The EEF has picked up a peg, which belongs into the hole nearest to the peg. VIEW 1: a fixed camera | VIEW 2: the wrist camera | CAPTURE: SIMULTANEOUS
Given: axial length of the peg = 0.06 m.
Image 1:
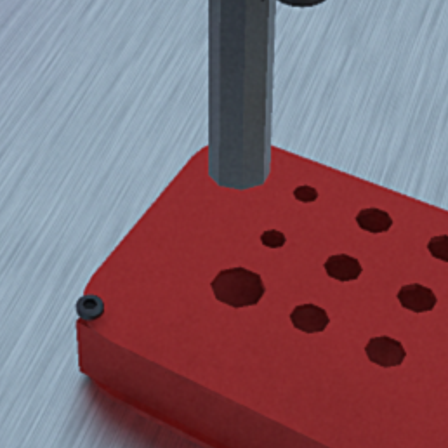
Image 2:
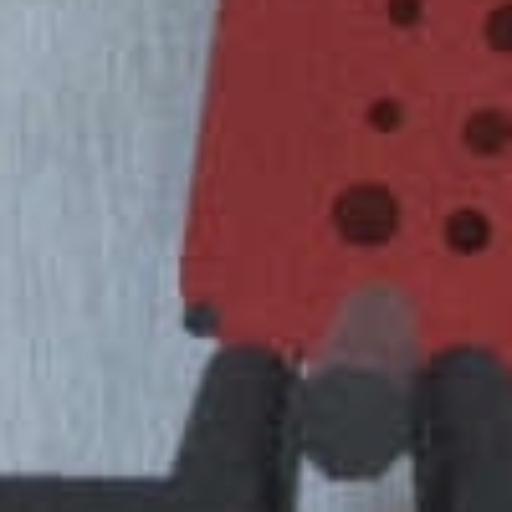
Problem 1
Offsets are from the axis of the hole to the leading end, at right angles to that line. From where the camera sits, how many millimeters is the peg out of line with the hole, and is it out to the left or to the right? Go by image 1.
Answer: 1.7 mm, to the left
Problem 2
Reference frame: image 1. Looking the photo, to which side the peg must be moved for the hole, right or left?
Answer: Right
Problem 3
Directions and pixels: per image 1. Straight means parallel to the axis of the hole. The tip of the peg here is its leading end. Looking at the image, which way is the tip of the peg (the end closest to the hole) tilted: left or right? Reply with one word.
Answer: right
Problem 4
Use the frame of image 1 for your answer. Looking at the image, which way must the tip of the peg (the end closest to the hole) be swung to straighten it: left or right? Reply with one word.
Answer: left
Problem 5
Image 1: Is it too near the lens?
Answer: Yes
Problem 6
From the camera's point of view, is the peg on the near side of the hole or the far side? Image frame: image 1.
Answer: The near side.
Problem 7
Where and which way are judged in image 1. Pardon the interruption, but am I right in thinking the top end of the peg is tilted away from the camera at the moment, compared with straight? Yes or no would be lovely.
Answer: Yes
